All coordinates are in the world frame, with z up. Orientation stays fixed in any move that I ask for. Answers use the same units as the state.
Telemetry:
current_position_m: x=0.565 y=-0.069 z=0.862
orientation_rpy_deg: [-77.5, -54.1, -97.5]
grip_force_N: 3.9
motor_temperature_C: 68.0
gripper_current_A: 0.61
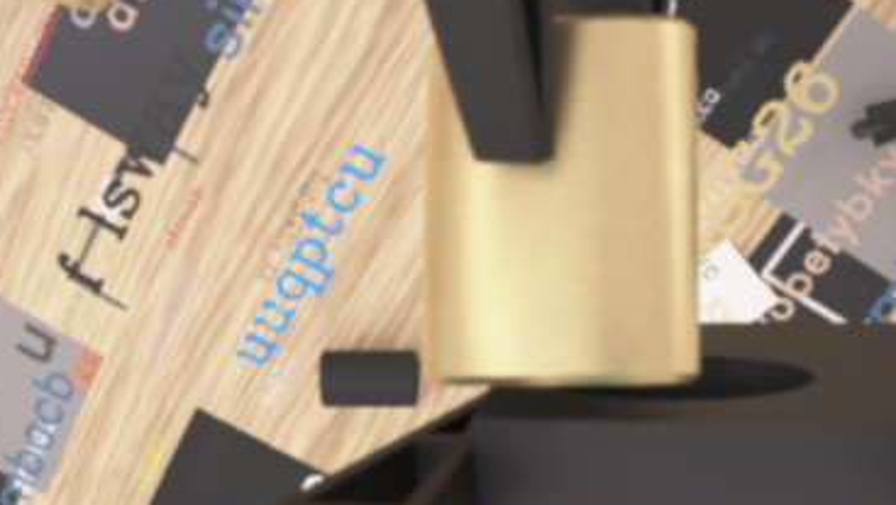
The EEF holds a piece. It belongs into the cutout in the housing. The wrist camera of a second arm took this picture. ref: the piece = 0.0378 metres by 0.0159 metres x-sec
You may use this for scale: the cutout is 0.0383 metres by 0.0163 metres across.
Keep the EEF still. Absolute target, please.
x=0.565 y=-0.069 z=0.862

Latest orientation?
[-77.5, -54.1, -97.5]
